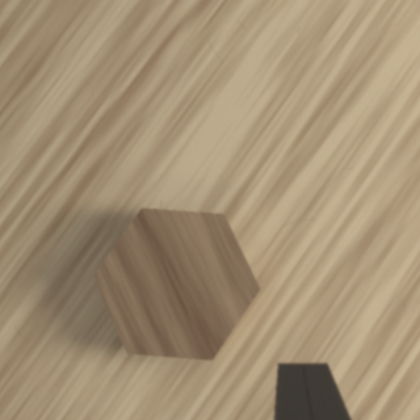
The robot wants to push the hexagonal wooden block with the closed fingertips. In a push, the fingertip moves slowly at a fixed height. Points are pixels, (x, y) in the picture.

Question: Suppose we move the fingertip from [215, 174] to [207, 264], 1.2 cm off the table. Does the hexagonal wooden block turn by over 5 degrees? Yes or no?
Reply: Yes
